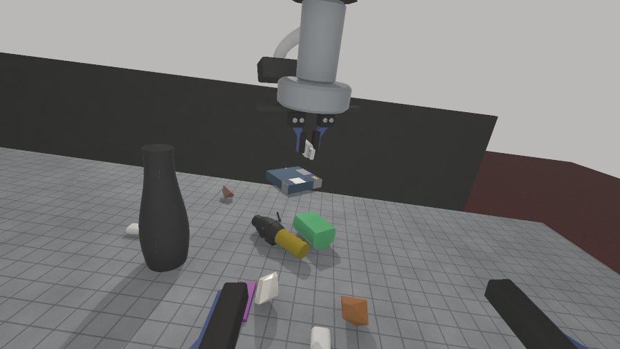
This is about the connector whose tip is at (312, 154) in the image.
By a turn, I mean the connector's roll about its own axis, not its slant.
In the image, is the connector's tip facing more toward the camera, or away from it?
Toward
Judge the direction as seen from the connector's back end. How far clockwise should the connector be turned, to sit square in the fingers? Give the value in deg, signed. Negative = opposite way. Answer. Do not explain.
5.6
